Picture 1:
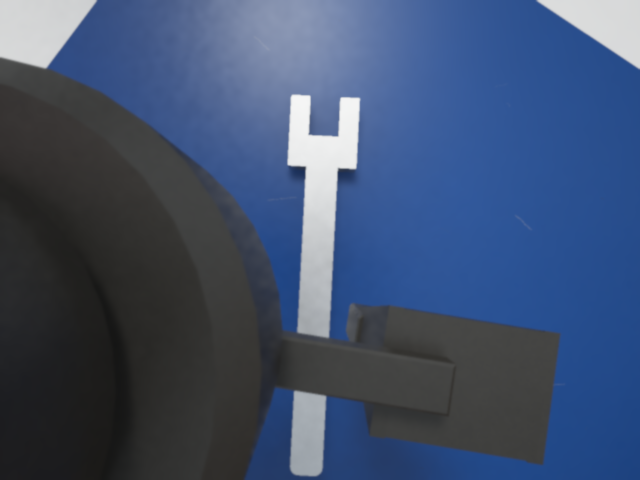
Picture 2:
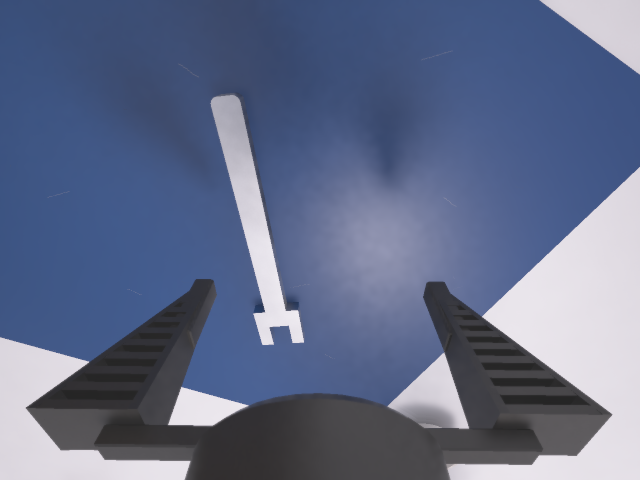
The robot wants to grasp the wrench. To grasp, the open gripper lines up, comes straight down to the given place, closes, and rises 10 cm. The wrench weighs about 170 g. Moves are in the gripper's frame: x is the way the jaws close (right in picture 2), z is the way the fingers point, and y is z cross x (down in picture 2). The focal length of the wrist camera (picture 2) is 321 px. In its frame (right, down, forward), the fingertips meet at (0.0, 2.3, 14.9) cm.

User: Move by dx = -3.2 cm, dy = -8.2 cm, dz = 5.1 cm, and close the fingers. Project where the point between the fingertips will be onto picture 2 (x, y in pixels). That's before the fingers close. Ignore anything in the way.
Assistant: (254, 80)

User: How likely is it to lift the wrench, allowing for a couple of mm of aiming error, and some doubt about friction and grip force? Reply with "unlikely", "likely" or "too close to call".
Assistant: unlikely

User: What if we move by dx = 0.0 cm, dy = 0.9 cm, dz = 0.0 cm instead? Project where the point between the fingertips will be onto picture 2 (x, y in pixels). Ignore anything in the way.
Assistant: (319, 303)

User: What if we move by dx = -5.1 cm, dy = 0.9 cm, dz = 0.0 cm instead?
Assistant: (214, 302)

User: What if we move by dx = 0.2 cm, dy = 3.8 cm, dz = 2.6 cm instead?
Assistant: (323, 308)

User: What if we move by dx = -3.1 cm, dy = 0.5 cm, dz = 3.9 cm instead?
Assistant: (267, 250)

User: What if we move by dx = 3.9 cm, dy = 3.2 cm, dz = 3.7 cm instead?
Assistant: (382, 290)

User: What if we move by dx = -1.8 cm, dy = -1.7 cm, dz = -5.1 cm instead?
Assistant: (258, 356)

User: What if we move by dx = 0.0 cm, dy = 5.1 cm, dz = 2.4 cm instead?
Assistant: (319, 326)

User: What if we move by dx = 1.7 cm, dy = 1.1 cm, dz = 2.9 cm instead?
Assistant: (350, 269)
